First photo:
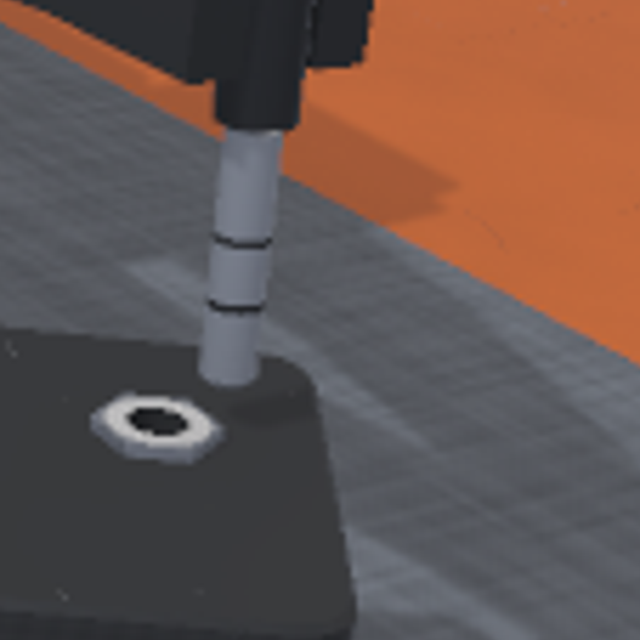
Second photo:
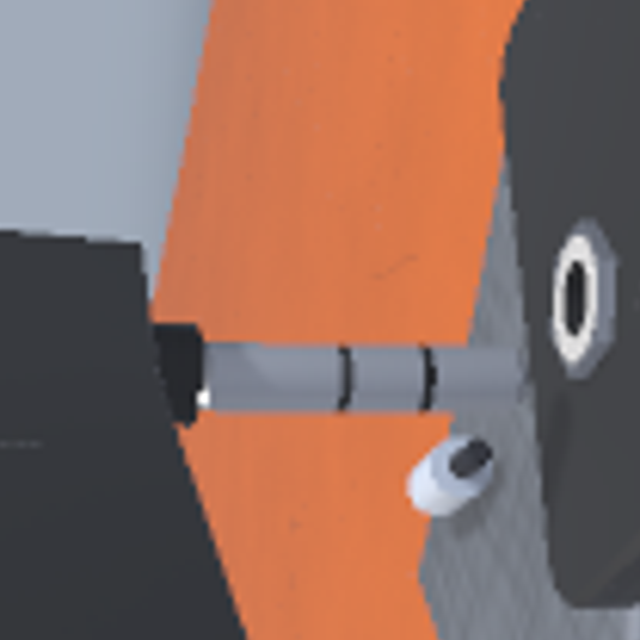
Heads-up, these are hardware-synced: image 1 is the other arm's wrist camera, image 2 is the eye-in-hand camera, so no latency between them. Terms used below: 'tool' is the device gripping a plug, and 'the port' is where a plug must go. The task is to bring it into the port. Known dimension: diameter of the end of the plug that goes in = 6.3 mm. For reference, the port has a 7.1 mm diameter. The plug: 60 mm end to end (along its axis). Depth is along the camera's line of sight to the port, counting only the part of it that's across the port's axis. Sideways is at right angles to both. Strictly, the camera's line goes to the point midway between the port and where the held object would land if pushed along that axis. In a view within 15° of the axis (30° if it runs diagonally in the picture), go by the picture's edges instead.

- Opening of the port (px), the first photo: [157, 421]
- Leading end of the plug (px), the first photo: [226, 381]
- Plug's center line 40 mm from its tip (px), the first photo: [265, 28]
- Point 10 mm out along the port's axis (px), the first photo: [168, 337]
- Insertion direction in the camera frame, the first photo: [-0.11, 0.91, 0.40]
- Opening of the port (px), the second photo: [575, 298]
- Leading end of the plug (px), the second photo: [519, 378]
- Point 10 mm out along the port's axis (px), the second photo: [468, 297]
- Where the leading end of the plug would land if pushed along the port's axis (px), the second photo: [556, 378]
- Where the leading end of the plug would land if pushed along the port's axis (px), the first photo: [222, 410]
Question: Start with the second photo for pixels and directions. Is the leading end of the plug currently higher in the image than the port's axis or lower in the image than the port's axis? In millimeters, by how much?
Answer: Lower, 7.4 mm
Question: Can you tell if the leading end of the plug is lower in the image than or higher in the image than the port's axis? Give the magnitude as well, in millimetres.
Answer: Lower, 7.4 mm
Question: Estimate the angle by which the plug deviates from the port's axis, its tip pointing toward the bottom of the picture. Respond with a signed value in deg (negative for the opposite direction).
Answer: -1
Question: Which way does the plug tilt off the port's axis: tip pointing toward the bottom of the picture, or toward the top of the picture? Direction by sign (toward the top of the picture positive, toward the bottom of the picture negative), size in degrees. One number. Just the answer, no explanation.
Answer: 1
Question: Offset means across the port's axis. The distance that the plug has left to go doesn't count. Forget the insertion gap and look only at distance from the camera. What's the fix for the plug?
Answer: Move it toward the camera.
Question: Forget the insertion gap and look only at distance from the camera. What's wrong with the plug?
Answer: Too far from the camera.
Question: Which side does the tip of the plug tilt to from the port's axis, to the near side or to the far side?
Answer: Far side
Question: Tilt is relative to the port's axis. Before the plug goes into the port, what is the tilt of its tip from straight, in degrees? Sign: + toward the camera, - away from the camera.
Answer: -2°
